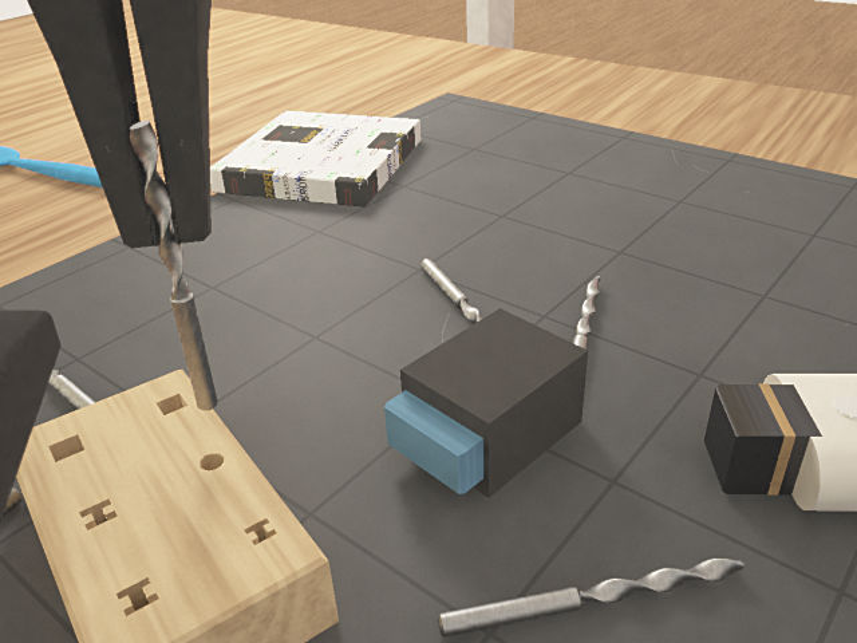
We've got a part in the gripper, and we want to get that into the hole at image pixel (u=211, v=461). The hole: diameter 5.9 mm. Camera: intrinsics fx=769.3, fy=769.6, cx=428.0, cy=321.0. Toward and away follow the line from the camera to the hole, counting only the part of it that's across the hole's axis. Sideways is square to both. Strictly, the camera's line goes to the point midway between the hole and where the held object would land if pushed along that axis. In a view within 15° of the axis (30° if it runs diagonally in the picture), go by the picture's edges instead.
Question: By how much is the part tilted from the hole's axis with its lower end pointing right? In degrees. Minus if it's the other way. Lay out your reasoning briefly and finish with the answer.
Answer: Lower end at [207, 405]
50 mm back along its center line: [165, 231]
If it were straight, that would be at [162, 231]
The difference has a component of 2.8 px right
At about 4.74 px/mm, that's 2.8 / 4.74 = 0.6 mm
Its back end leans asin(0.6 / 50) = 1° that way, so its lower end points left
So: -1
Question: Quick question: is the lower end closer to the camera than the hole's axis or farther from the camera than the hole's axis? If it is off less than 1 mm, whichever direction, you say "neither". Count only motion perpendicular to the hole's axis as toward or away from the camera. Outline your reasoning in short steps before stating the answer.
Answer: Lower end at [207, 405], hole at [211, 461]
Gap along the axis ≈ 9.7 mm
Pushed straight in, it lands at [215, 433]
Its miss has a component of 25.8 px farther from the camera
Scale that way ≈ 2.52 px/mm
Offset = 25.8 / 2.52 = 10.2 mm
So: Farther
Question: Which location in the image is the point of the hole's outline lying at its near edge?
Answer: [213, 469]
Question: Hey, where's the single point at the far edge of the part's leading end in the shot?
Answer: [206, 400]
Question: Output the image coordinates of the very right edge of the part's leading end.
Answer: [216, 403]
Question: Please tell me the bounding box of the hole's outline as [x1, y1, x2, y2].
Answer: [199, 453, 223, 469]
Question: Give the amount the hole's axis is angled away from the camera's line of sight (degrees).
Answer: 49°
